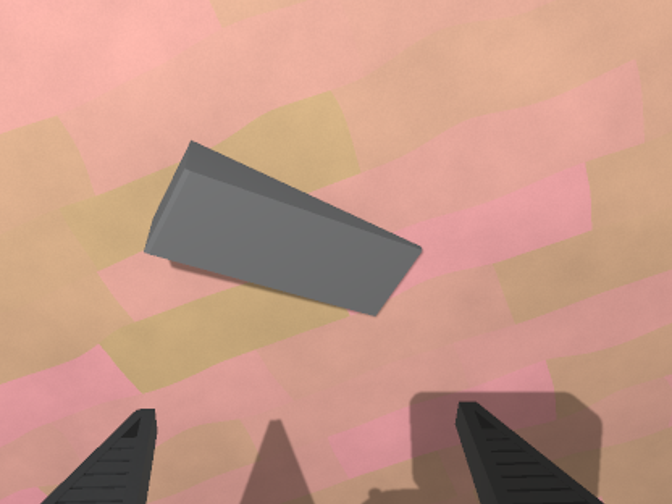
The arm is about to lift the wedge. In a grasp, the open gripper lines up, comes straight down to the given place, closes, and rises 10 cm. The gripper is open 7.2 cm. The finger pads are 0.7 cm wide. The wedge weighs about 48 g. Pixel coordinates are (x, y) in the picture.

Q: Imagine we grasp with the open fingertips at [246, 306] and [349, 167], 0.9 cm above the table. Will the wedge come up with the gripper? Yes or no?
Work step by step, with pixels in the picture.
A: Way in: clear.
The fingers overlap it by 0.6 cm from their tips.
Width at the pads: 3.6 cm
Once gripped, the pads press on it about 5° from head-on.
Weight: about 48 g
Center of mass: [259, 230], 1.4 cm horizontally from the middle of where it's gripped
The pads can hold that.
Answer: Yes
